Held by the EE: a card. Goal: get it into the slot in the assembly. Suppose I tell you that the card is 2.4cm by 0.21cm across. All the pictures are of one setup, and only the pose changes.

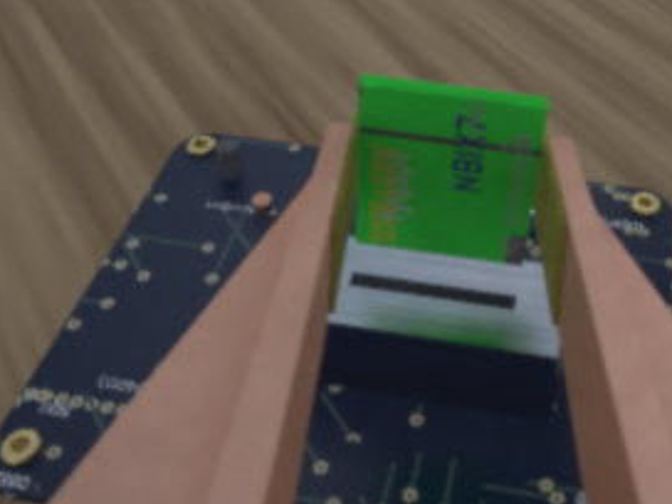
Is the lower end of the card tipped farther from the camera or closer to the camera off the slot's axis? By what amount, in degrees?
farther, 7 degrees
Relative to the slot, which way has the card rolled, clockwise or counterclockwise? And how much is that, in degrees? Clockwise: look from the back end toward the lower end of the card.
counterclockwise, 4 degrees
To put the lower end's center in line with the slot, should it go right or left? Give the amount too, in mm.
left, 1 mm

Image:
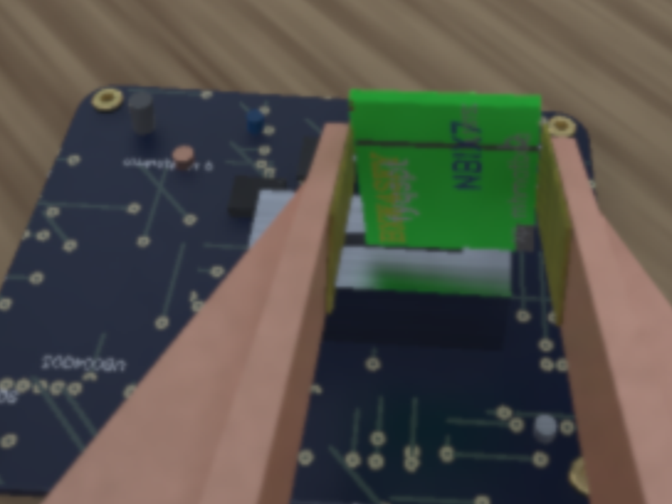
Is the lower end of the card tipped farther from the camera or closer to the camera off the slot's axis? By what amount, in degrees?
farther, 5 degrees
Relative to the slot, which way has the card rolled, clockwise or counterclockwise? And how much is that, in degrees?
clockwise, 2 degrees
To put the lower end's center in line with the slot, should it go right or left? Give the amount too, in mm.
left, 10 mm

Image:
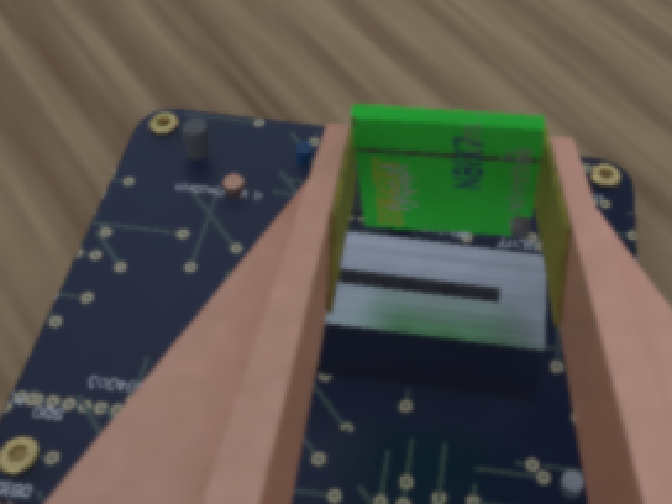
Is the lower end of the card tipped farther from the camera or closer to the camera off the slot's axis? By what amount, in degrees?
farther, 15 degrees
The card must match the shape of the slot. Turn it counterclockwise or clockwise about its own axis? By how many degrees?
clockwise, 2 degrees
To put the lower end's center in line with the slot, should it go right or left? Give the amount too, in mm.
left, 3 mm

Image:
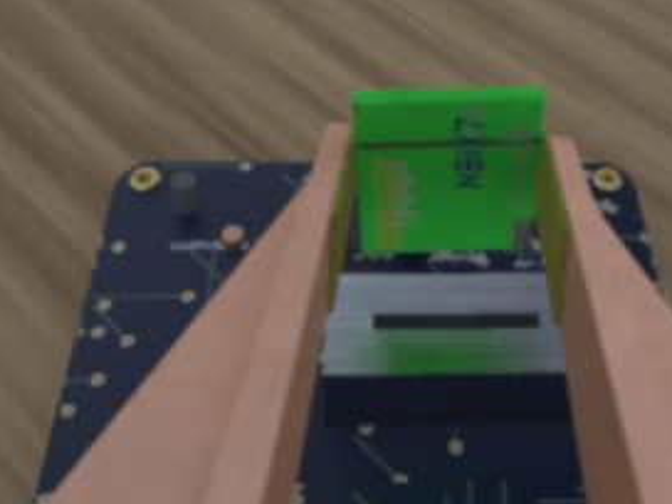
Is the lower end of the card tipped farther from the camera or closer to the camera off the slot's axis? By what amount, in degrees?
farther, 3 degrees
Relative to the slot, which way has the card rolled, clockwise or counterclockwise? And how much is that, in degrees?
0 degrees
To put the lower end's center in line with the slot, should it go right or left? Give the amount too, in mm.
right, 3 mm

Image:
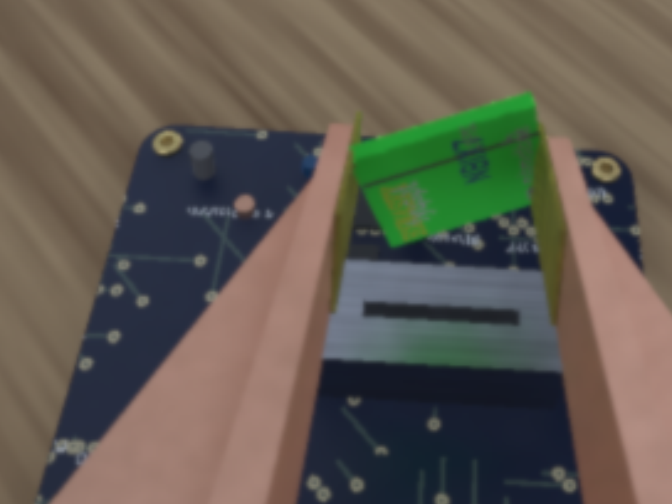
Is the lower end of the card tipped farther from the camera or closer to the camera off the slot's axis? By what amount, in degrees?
farther, 13 degrees
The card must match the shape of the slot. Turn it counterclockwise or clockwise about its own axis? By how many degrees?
clockwise, 17 degrees
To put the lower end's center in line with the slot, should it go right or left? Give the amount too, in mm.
left, 2 mm

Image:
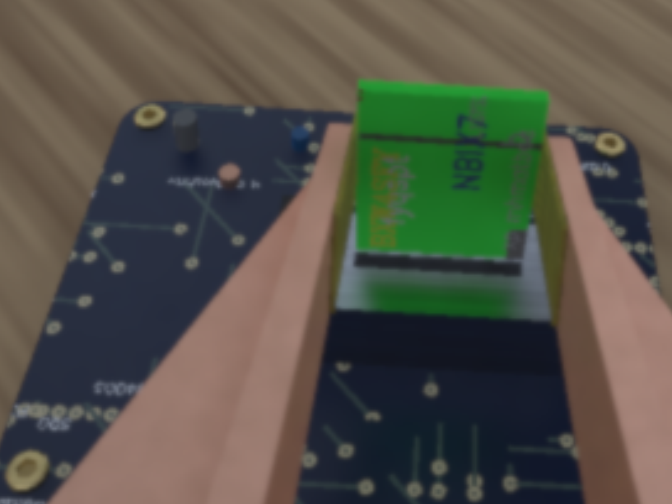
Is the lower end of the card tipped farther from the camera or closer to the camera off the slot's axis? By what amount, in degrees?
0 degrees
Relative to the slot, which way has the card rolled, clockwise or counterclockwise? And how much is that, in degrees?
0 degrees
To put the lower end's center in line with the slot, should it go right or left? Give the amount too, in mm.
0 mm
